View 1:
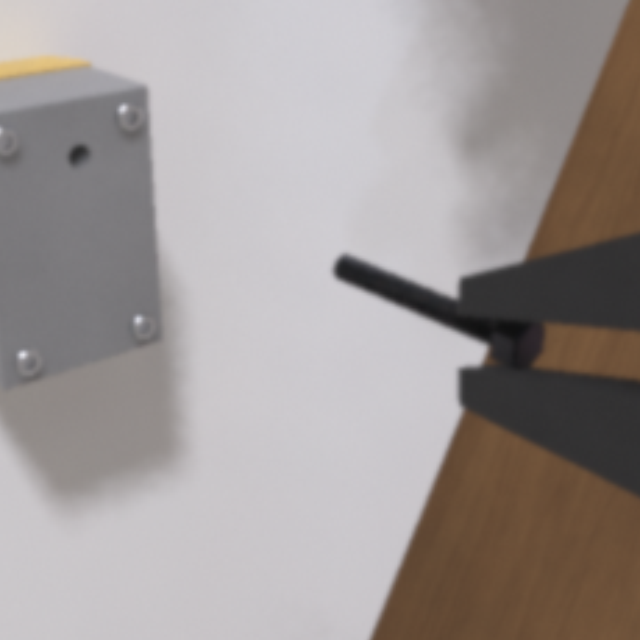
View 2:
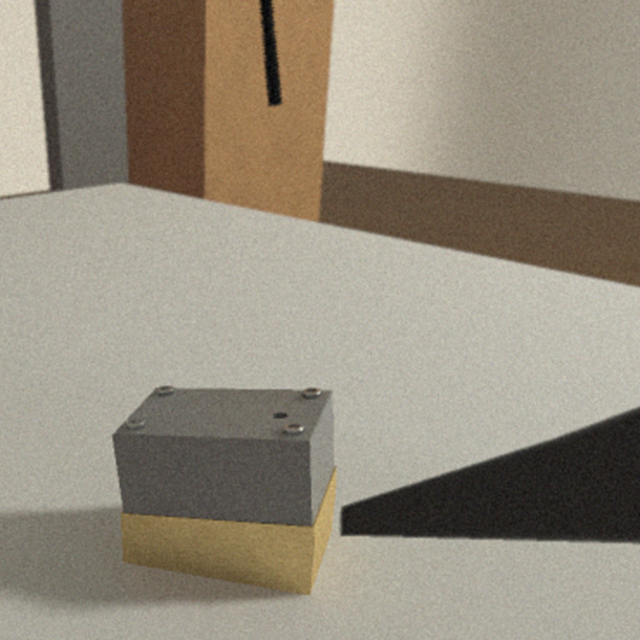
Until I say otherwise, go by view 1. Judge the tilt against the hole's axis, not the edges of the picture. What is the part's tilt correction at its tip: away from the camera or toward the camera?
The tip needs 6° away from the camera.
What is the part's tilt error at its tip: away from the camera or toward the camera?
The tip is off by 6° toward the camera.
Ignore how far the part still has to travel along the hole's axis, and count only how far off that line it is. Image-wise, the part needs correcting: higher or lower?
Lower
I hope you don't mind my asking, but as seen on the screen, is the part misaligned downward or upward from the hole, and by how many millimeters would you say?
Upward, 1.9 mm
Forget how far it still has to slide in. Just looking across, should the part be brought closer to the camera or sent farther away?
farther away
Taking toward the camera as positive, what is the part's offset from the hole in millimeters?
1.3 mm
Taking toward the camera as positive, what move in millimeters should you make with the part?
-1.3 mm
